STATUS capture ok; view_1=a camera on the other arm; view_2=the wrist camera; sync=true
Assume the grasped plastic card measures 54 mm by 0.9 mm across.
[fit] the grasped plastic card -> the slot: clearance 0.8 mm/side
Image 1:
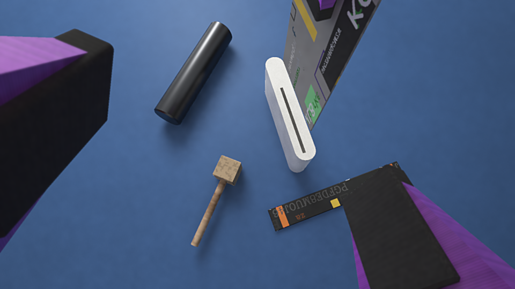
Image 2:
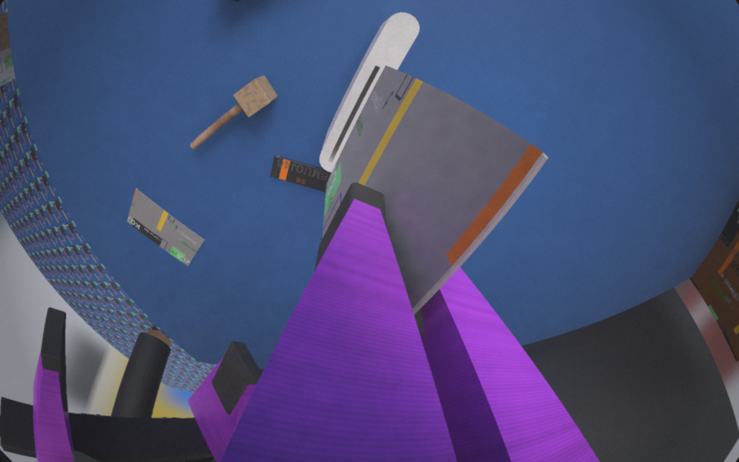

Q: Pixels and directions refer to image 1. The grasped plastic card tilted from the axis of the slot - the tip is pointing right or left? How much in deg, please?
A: Left, 1°
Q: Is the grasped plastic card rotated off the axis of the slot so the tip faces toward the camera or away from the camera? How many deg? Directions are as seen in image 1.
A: Toward, 3°
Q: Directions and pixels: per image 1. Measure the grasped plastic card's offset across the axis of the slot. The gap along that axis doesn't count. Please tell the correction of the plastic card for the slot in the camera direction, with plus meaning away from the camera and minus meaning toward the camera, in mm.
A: -3.1 mm
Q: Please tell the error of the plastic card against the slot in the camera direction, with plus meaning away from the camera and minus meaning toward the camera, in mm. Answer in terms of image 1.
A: +3.1 mm
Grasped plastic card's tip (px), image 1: (296, 93)
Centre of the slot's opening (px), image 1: (292, 118)
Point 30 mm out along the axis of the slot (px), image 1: (298, 97)
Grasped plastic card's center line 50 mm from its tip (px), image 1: (315, 26)
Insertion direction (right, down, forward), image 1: [0.02, 0.33, 0.94]
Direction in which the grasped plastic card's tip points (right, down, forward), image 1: [-0.01, 0.37, 0.93]
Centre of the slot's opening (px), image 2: (351, 116)
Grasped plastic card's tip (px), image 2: (354, 127)
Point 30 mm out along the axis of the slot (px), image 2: (350, 136)
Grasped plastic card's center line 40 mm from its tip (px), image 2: (360, 172)
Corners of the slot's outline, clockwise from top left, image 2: (375, 65), (380, 67), (332, 162), (327, 161)
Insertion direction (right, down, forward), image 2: [-0.04, -0.64, 0.77]
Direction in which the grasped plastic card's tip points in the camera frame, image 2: [-0.09, -0.62, 0.78]
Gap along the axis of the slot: 29.0 mm
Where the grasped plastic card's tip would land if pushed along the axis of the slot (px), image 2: (355, 109)
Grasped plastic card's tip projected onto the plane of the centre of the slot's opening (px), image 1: (290, 114)
